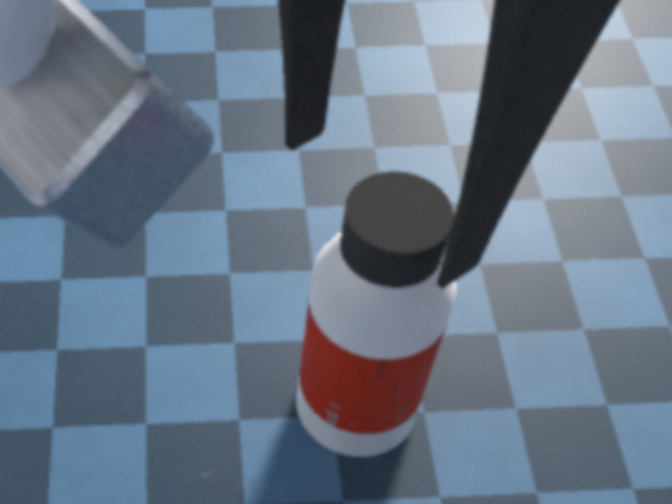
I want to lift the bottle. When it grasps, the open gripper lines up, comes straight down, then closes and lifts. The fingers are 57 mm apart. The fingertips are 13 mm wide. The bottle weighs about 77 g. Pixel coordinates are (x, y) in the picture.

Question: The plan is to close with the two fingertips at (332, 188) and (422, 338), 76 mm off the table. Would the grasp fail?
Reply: No.
